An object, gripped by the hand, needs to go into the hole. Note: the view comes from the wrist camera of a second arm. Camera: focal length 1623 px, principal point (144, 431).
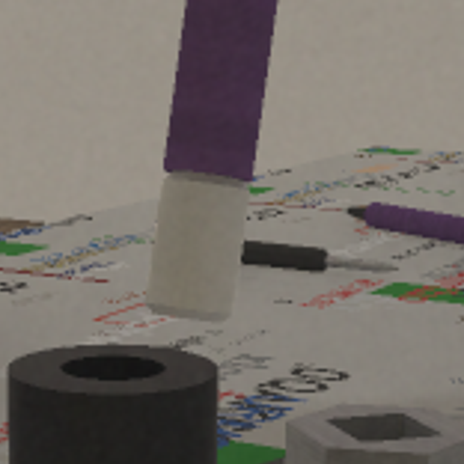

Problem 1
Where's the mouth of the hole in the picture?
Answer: (113, 367)
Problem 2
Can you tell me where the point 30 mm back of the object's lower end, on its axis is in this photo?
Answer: (228, 22)
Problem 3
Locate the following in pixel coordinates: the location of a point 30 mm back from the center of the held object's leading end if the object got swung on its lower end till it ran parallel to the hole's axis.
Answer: (191, 15)
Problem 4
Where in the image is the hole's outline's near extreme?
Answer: (111, 380)
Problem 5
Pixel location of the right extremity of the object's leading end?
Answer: (221, 323)
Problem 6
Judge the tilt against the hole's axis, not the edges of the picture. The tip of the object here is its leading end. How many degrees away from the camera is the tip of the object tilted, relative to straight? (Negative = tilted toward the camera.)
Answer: -11°
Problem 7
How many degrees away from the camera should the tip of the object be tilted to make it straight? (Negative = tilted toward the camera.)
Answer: 11°
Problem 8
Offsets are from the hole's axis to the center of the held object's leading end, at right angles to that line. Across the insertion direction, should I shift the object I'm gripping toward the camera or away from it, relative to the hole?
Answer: I should shift it away from the camera.
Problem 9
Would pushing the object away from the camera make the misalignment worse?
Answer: No
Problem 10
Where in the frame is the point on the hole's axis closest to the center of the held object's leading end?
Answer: (113, 305)
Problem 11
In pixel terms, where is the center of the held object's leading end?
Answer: (187, 318)
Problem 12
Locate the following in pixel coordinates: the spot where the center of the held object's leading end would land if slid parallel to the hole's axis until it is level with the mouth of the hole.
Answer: (186, 382)
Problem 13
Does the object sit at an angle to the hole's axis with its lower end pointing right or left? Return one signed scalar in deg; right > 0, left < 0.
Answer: -7
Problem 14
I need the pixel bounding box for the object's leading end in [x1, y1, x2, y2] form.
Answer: [153, 313, 221, 323]
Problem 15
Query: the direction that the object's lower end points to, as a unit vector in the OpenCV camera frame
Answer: [-0.14, 0.99, 0.09]
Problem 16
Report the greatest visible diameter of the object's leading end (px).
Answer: 70 px
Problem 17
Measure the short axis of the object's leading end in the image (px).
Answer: 1 px
